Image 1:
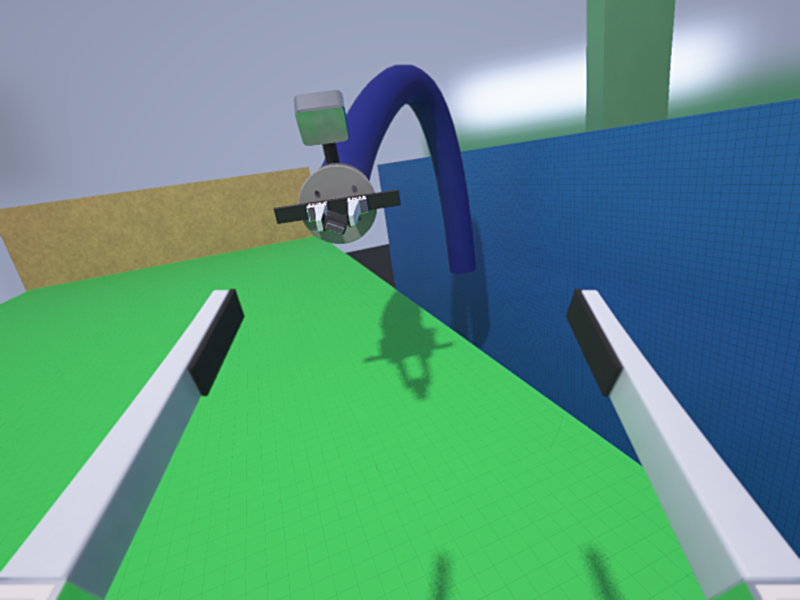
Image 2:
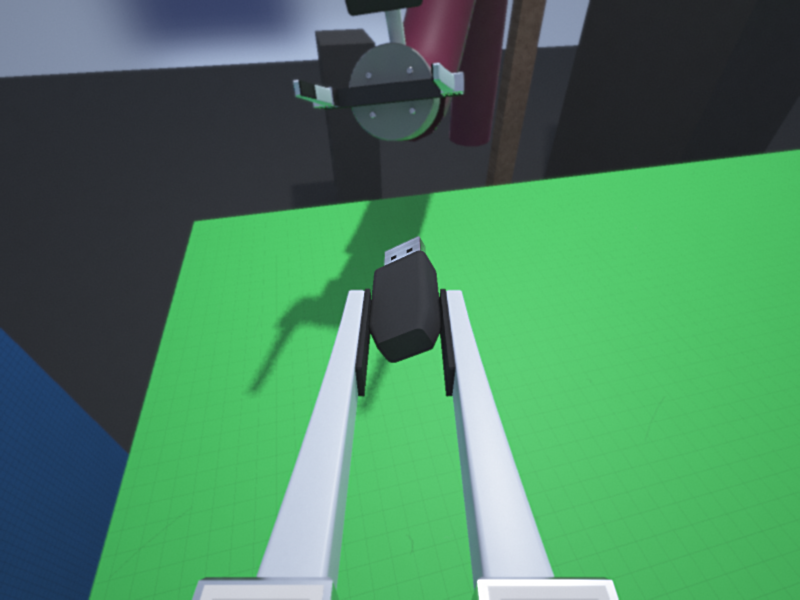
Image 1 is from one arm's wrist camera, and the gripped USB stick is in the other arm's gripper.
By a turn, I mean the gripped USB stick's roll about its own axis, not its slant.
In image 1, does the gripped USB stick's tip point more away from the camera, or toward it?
Toward

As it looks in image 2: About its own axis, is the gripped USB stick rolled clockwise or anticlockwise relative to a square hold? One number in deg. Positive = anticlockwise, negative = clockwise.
28

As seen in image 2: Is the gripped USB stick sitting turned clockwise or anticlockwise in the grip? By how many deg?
Anticlockwise, 28 degrees

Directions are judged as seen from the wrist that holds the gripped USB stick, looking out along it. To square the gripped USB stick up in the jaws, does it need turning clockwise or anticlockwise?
Clockwise
